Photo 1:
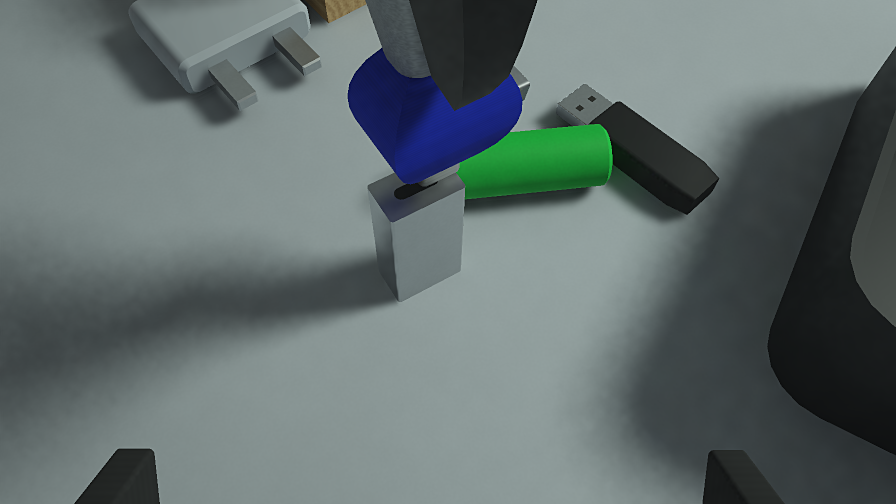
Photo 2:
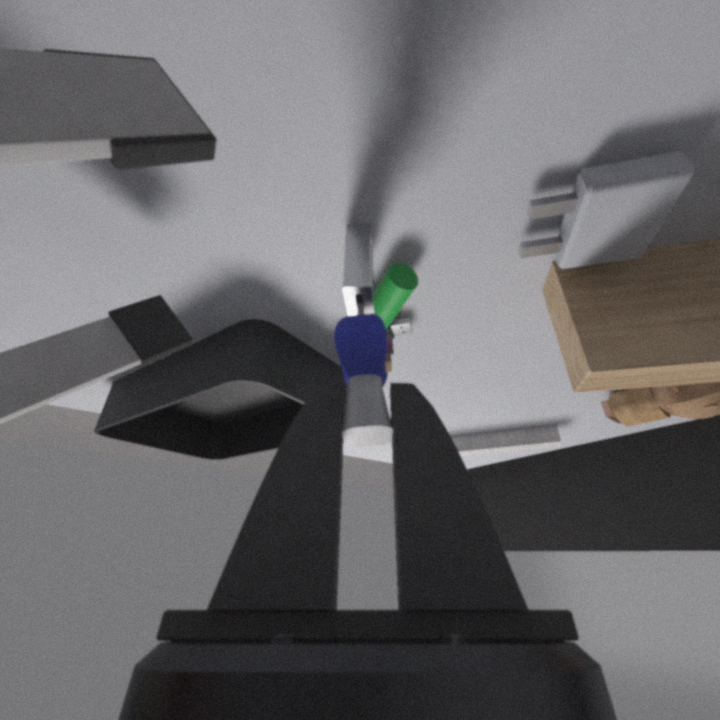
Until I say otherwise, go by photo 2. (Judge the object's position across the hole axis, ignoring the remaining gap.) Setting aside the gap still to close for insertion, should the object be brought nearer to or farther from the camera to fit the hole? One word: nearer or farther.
nearer

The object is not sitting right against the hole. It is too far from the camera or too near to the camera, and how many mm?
Too far from the camera, by 5.6 mm.

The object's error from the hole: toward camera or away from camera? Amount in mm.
Away from camera, 5.6 mm.

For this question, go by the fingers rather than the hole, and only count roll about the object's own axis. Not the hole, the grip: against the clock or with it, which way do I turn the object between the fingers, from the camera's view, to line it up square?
with

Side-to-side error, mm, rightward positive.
0.6 mm

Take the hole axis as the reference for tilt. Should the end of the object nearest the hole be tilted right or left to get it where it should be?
right
